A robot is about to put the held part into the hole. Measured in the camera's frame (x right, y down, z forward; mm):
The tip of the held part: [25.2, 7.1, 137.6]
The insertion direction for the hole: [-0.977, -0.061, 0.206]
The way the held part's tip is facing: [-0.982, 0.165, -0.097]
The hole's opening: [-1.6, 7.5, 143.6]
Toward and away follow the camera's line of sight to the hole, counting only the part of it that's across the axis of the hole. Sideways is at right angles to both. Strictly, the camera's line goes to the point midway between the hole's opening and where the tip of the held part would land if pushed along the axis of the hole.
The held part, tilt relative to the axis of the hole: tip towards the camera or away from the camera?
Towards

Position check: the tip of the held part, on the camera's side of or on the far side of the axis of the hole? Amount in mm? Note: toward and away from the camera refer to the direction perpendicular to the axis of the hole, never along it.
Camera's side, 0.4 mm

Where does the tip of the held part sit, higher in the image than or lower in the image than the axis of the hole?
Higher

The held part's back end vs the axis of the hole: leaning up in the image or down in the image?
Up
